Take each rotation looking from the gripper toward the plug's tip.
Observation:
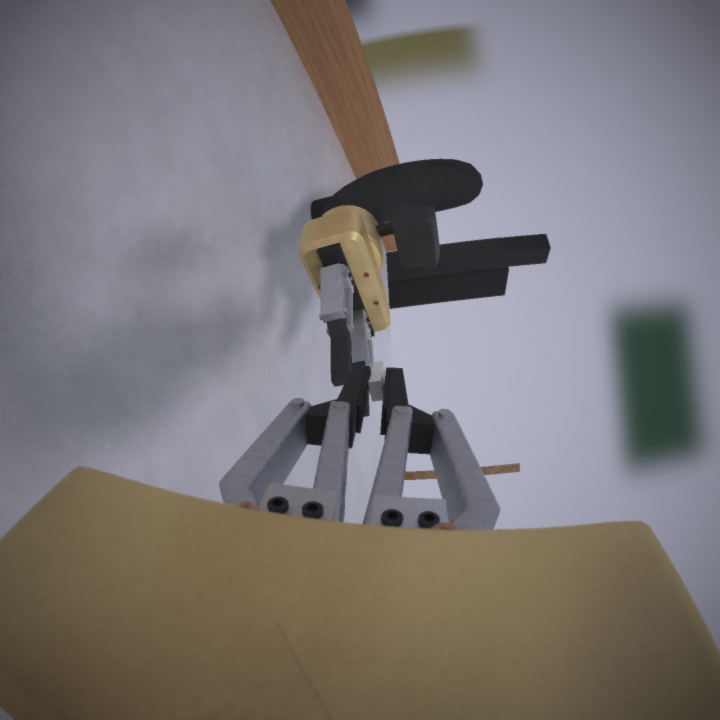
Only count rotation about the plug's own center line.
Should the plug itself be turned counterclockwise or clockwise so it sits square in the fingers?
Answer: clockwise
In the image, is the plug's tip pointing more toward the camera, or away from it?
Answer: away
